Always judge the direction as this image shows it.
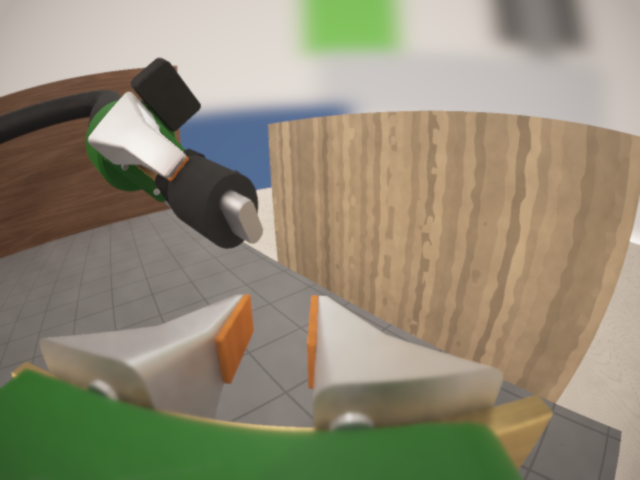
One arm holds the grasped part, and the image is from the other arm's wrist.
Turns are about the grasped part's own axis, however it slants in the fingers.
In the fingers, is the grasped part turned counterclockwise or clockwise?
clockwise
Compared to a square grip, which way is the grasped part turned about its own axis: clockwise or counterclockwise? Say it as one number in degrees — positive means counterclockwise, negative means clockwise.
-14
